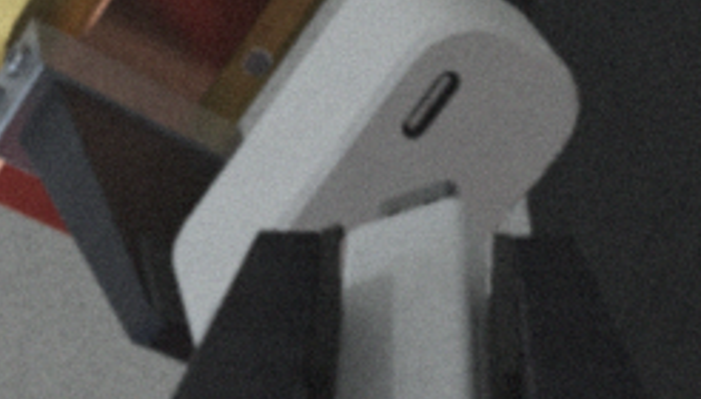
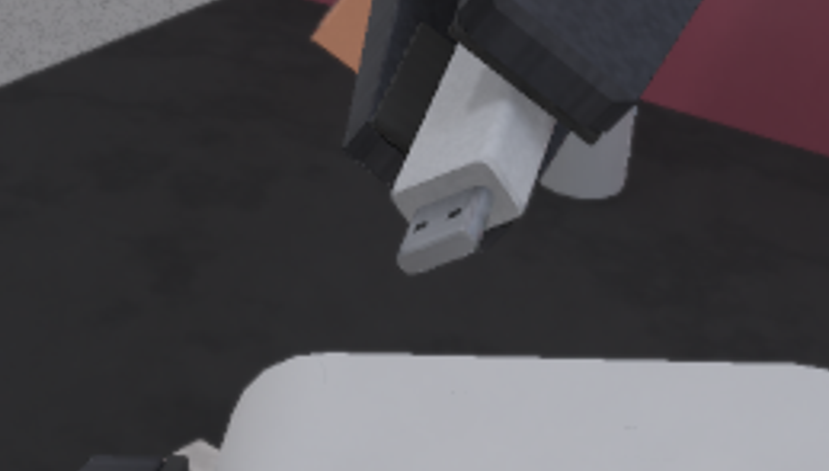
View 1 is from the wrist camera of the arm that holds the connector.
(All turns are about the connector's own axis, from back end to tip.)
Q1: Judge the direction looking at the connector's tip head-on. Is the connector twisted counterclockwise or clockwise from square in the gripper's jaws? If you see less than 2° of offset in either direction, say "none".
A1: Clockwise
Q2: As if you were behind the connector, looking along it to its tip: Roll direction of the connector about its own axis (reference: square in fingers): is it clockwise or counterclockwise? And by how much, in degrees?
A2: Counterclockwise, 22.0°
